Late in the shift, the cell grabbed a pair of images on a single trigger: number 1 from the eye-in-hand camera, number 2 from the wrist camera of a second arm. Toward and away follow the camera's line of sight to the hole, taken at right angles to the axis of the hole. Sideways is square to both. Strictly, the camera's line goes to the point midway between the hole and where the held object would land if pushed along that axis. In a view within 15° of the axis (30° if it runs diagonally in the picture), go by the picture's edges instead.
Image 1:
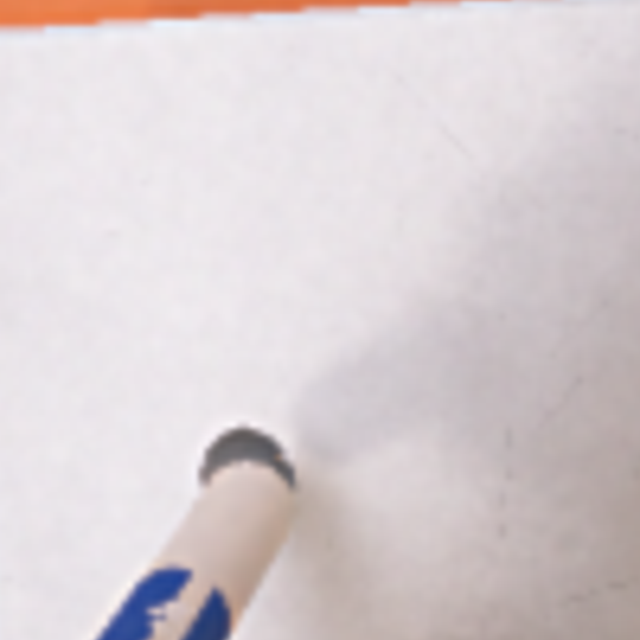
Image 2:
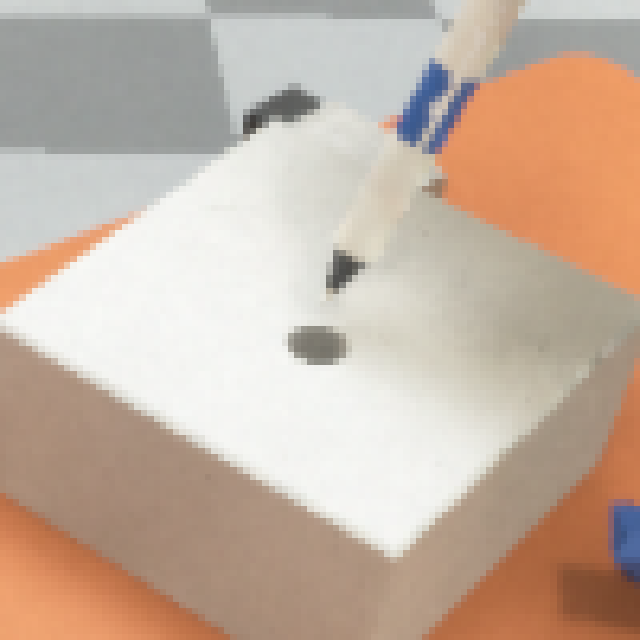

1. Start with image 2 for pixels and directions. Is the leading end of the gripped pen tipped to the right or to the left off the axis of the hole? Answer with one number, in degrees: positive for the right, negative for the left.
-16

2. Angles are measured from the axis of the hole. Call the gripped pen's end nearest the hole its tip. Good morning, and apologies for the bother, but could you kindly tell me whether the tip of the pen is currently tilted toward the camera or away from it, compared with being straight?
Toward

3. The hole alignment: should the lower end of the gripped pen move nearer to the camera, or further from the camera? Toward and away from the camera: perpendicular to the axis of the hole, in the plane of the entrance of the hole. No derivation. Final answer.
nearer

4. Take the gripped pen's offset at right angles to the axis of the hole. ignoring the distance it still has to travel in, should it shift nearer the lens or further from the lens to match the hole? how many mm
nearer the lens, 7 mm
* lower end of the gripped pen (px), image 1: [281, 458]
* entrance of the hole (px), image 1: [247, 482]
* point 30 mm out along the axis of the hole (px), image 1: [56, 558]
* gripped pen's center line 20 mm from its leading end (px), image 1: [222, 549]
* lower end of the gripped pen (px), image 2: [324, 301]
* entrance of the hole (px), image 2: [317, 345]
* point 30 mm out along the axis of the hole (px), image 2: [350, 194]
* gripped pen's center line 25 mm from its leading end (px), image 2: [396, 176]
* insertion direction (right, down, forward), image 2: [-0.03, 0.64, 0.77]
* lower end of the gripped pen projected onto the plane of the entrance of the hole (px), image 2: [320, 319]
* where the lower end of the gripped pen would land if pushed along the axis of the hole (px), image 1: [301, 450]
